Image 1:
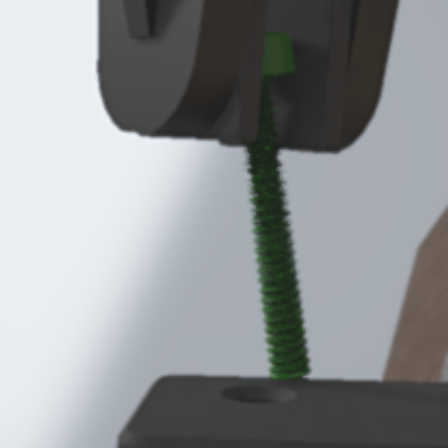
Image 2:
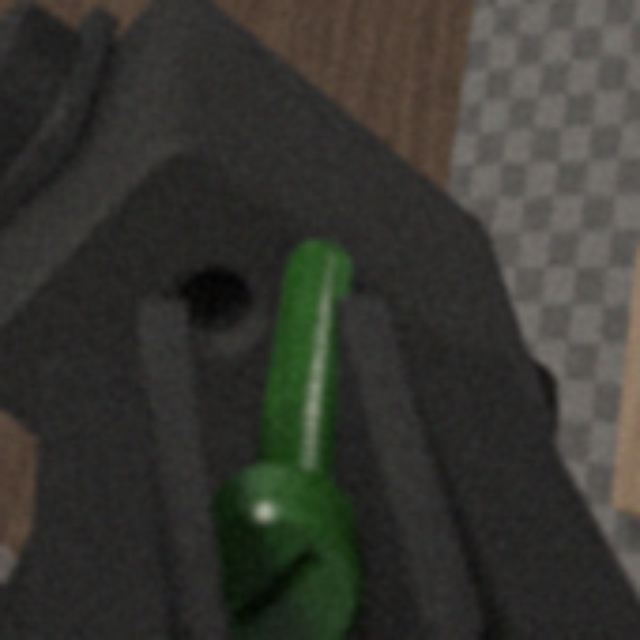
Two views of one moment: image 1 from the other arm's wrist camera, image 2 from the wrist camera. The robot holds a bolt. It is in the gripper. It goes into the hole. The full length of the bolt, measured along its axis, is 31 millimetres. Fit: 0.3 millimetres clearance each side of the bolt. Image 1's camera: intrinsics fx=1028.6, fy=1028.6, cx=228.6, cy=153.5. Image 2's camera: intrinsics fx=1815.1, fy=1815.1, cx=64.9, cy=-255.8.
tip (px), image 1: (290, 374)
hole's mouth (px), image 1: (257, 393)
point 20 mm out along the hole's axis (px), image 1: (261, 156)
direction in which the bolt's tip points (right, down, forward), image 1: [0.13, 0.99, 0.03]
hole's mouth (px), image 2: (216, 309)
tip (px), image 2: (320, 269)
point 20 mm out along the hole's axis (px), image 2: (224, 523)
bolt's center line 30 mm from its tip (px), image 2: (278, 580)
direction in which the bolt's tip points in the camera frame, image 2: [0.20, -0.18, 0.96]
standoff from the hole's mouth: 0.4 mm
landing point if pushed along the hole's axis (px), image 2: (319, 266)
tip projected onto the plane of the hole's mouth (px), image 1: (290, 378)
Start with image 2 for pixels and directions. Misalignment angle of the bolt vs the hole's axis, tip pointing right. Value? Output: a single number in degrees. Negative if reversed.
8
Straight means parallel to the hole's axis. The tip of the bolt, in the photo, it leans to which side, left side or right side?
right
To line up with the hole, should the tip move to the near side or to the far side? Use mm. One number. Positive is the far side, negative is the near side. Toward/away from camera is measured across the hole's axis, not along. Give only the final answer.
2.5
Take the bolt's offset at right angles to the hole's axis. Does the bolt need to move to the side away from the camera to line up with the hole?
Yes
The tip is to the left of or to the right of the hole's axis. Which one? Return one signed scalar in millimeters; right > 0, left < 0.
6.5
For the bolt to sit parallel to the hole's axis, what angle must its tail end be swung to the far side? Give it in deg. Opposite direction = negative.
4
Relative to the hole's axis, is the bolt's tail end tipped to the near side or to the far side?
near side
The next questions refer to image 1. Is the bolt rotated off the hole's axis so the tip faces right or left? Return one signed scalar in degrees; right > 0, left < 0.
8
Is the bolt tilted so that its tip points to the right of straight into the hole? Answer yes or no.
yes
